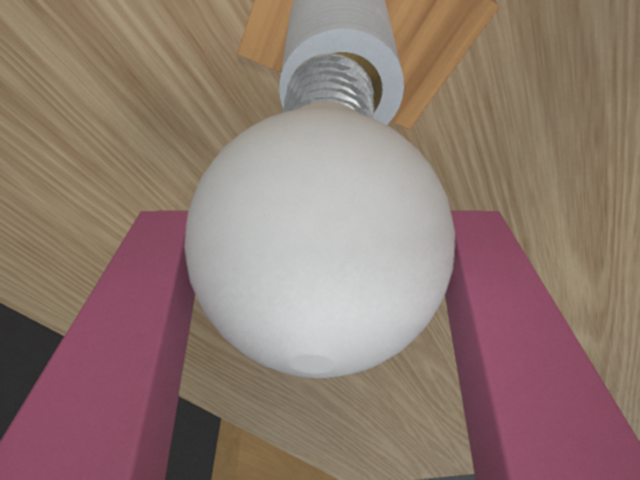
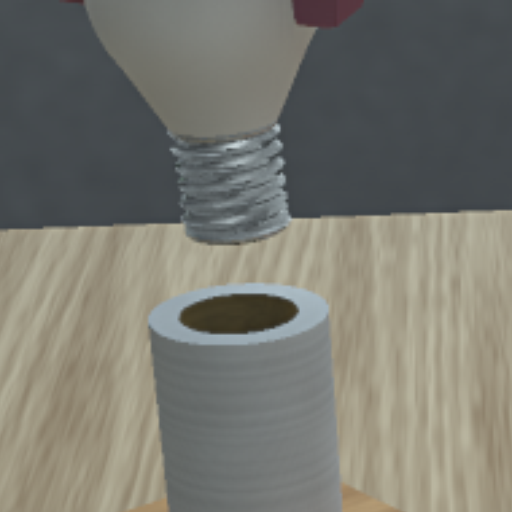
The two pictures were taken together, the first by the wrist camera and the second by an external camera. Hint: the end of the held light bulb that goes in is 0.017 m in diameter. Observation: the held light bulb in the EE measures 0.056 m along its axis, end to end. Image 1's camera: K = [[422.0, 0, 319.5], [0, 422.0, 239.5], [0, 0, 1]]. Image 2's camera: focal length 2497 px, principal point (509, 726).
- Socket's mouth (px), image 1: (341, 92)
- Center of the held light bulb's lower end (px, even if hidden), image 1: (329, 93)
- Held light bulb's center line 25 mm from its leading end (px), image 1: (324, 178)
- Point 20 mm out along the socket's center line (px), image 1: (343, 146)
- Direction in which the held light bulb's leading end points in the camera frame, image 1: [0.05, -0.77, 0.64]
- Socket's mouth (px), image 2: (238, 313)
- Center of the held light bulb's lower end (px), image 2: (238, 228)
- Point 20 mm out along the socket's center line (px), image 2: (227, 186)
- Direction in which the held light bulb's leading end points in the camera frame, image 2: [0.08, 0.87, 0.49]
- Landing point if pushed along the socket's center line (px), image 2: (244, 298)
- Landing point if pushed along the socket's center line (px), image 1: (329, 66)
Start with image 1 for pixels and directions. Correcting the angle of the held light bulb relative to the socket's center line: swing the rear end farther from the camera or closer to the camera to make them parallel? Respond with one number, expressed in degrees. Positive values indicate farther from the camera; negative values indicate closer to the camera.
-2
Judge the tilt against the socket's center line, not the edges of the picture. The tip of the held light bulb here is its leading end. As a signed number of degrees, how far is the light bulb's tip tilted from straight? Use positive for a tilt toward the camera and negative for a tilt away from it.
+2°
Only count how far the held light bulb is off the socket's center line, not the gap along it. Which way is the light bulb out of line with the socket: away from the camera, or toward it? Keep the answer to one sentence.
It is out of line toward the camera.
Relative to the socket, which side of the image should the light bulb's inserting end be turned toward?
Left
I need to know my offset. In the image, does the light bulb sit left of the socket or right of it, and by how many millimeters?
Left of it, 2.4 mm
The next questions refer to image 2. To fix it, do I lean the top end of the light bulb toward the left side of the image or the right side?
Right side
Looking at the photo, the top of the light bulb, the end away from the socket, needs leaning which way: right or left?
right
